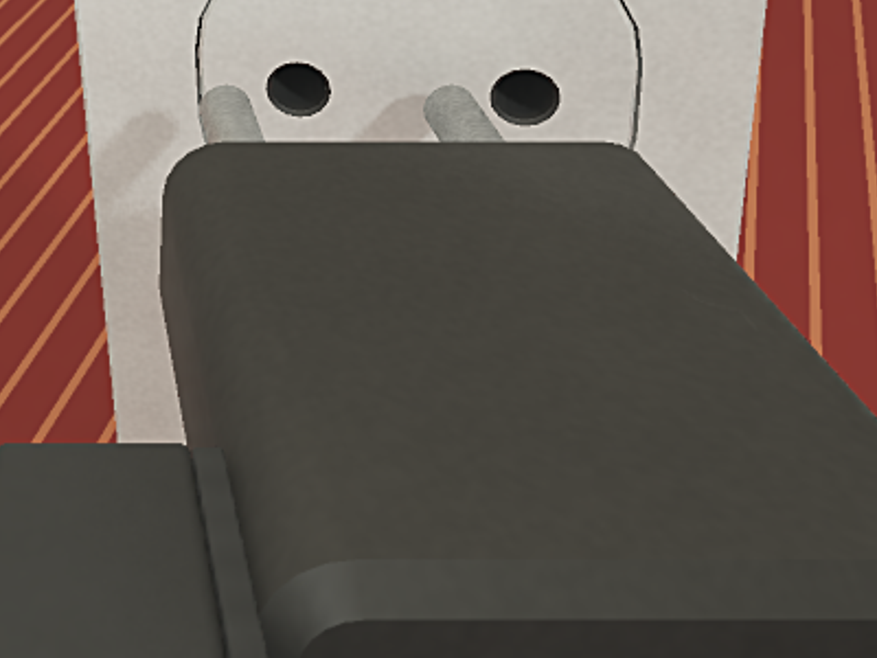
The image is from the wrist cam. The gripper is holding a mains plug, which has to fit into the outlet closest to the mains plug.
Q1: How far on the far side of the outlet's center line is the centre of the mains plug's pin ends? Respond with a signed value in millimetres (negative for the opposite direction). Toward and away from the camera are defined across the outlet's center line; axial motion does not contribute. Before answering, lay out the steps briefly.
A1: Tip at (335, 105), outlet at (409, 93)
Gap along the axis ≈ 4.8 mm
Pushed straight in, it lands at (336, 76)
Its miss has a component of 15.7 px to the near side
Scale that way ≈ 9.85 px/mm
Offset = 15.7 / 9.85 = 1.6 mm
Final answer: -1.6
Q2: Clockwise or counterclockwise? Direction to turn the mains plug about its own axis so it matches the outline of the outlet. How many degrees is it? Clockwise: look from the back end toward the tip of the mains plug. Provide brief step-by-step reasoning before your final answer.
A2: Across its tip, its midline runs from (199, 105) to (471, 105)
Matched to the outlet, that would run from (199, 117) to (472, 93)
So it's rolled about 6° clockwise
Final answer: 6° counterclockwise
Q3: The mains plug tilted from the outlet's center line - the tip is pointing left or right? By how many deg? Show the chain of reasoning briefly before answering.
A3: Tip at (335, 105)
50 mm back along its center line: (575, 584)
If it were straight, that would be at (318, 632)
The difference has a component of 260.3 px right
At about 21.16 px/mm, that's 260.3 / 21.16 = 12.3 mm
Its back end leans asin(12.3 / 50) = 14° that way, so its tip points left
Final answer: 14° left
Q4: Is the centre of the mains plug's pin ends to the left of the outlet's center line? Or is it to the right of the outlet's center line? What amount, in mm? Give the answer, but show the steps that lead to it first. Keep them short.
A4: Tip at (335, 105), outlet at (409, 93)
Gap along the axis ≈ 4.8 mm
Pushed straight in, it lands at (336, 76)
Its miss has a component of 72.3 px left
Scale that way ≈ 11.79 px/mm
Offset = 72.3 / 11.79 = 6.1 mm
Final answer: 6.1 mm left
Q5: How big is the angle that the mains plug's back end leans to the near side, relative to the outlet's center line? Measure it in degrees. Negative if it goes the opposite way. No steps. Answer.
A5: 4
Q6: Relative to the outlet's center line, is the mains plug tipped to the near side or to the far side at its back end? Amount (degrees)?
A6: 4° to the near side
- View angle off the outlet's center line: 32°
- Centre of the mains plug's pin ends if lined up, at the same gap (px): (410, 124)
